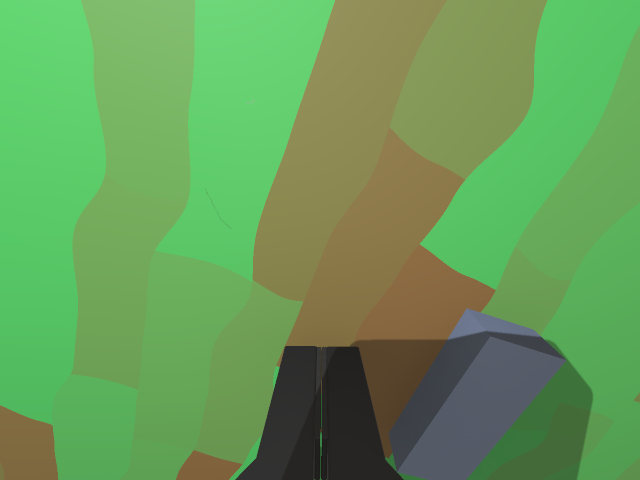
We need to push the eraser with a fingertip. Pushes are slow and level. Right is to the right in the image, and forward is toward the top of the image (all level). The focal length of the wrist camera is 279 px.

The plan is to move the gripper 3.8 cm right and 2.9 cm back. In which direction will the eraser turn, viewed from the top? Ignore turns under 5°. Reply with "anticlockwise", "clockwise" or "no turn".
anticlockwise

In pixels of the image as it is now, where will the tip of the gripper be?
(430, 431)

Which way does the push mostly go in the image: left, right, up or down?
right
